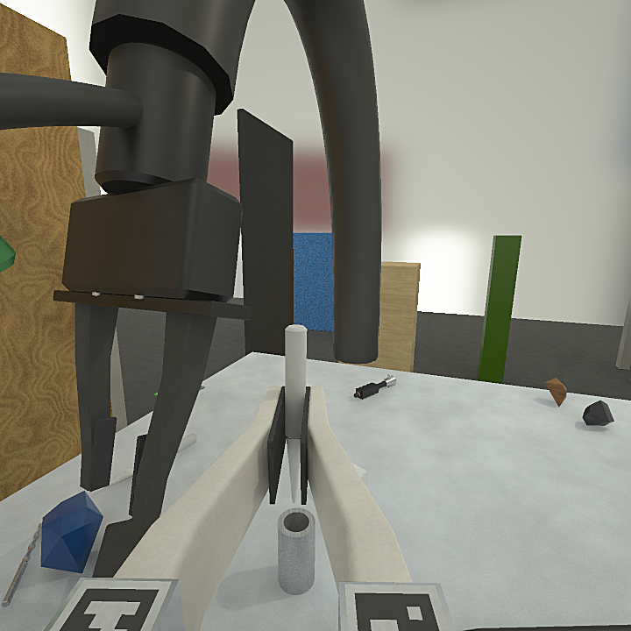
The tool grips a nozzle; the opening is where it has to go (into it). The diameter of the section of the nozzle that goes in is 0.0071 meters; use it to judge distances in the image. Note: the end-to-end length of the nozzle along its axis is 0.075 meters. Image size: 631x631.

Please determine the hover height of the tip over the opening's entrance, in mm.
27.0
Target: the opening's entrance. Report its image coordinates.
[296, 521]
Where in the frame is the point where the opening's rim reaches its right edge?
[309, 521]
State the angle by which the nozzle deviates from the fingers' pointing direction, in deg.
92
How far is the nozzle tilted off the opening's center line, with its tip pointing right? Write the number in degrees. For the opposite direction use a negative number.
-1
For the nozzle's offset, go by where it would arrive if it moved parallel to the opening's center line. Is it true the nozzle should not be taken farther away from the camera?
No
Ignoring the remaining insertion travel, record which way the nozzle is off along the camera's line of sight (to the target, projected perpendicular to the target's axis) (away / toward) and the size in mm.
Toward, 18.8 mm
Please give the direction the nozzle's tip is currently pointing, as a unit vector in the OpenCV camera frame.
[-0.02, 0.98, 0.20]
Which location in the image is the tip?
[293, 501]
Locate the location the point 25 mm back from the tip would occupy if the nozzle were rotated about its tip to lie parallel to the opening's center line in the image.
[293, 448]
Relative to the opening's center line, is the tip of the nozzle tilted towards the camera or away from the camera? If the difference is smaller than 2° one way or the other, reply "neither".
neither
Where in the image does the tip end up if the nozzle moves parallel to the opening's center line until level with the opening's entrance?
[294, 555]
